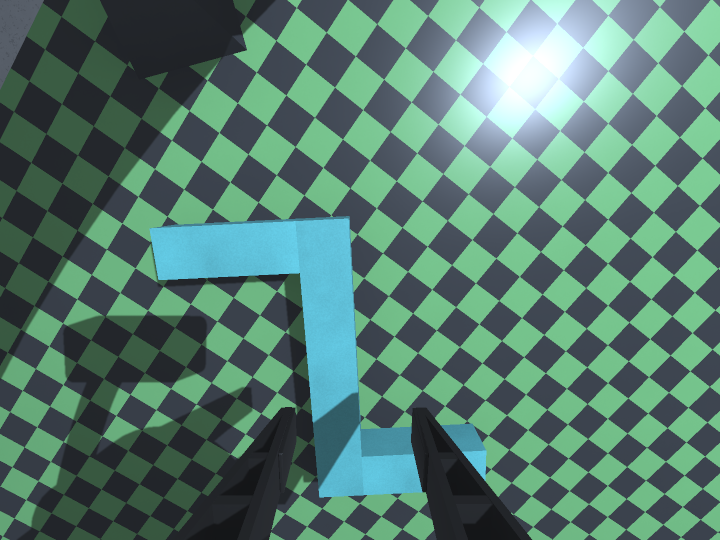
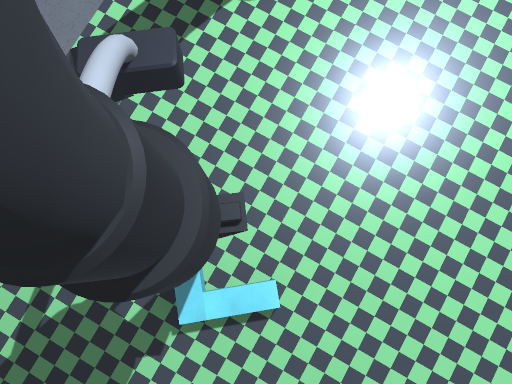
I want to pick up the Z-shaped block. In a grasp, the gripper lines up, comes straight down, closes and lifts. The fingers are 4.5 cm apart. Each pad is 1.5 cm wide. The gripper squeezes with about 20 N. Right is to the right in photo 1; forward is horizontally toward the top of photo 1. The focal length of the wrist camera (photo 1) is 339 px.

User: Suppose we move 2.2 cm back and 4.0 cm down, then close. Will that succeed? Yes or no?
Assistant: No

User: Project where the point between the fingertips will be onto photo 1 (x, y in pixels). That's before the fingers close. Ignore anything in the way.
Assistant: (353, 412)

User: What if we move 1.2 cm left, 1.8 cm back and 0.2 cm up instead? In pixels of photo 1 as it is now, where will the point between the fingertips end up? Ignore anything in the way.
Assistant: (322, 467)

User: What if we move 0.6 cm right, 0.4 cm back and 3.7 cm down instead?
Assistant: (366, 383)

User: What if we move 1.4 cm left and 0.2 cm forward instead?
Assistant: (317, 419)

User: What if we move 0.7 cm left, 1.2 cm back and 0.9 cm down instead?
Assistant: (338, 435)

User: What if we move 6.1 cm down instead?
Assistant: (354, 353)

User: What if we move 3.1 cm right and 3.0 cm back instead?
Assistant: (429, 488)

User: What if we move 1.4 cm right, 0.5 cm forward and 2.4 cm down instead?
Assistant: (384, 379)

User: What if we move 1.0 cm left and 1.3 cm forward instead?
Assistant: (326, 395)
